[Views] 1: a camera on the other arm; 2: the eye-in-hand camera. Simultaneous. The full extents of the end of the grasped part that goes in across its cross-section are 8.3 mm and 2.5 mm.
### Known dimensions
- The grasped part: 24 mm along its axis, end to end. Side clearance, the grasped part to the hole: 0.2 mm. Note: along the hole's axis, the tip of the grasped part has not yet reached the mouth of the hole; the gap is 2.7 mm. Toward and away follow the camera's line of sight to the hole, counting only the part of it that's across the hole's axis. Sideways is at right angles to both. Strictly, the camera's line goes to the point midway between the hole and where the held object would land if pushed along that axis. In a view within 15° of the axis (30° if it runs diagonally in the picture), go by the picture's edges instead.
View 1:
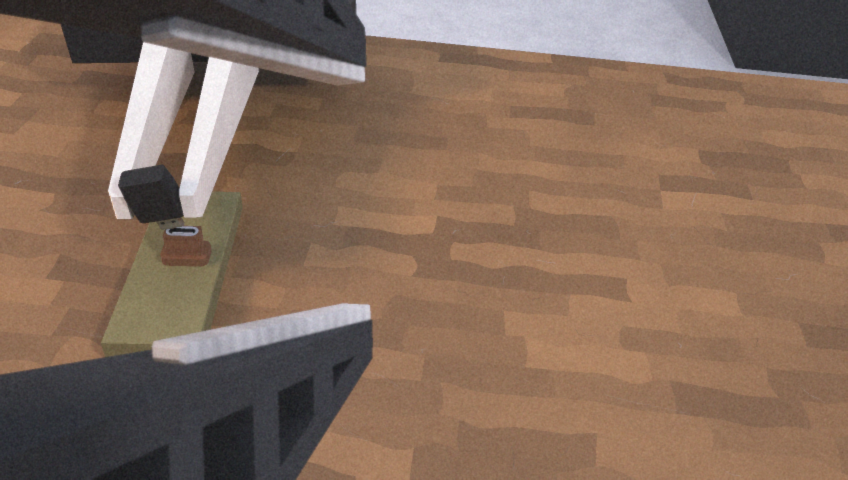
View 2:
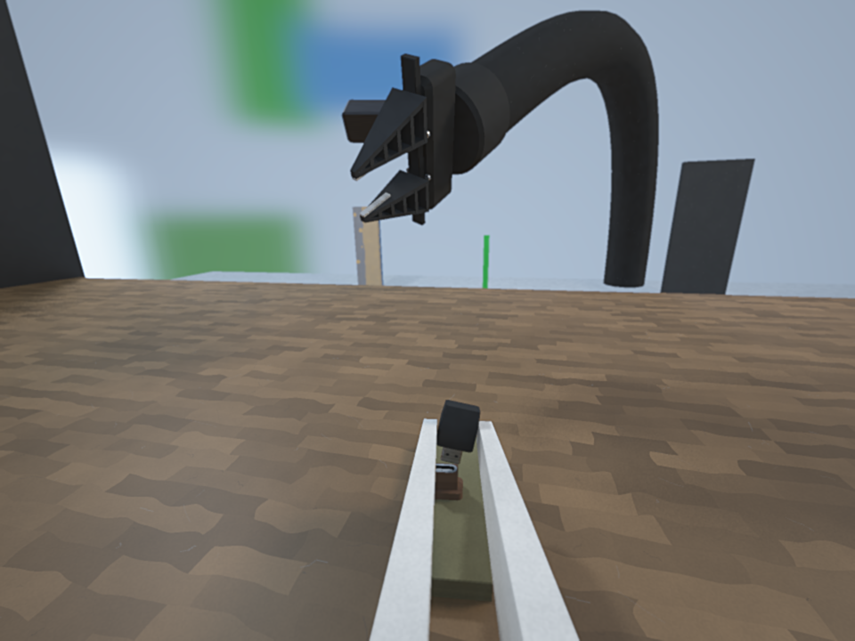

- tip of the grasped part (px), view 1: (172, 226)
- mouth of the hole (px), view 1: (182, 231)
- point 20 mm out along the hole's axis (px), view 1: (172, 182)
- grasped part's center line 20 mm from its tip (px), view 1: (146, 184)
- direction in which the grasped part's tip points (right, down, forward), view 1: [0.15, 0.62, 0.77]
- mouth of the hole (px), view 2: (443, 468)
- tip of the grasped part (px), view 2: (450, 461)
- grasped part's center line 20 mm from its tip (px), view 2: (460, 415)
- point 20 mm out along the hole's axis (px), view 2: (443, 424)
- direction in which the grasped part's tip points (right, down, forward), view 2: [-0.20, 0.97, 0.11]
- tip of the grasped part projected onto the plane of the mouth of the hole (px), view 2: (450, 467)
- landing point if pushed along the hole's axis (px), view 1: (174, 232)
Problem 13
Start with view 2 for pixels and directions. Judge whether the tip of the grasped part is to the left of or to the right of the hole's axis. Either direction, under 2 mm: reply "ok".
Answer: right
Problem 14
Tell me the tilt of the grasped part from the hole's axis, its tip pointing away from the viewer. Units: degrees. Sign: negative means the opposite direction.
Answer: -10
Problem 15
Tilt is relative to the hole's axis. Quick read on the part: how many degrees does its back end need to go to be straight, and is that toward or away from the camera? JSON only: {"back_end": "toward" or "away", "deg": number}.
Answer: {"back_end": "toward", "deg": 10}
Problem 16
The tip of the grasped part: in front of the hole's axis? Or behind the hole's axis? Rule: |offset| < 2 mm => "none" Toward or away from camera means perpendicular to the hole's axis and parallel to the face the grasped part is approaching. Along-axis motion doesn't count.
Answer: none
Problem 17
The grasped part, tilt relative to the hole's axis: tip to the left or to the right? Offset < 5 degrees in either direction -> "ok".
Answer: left
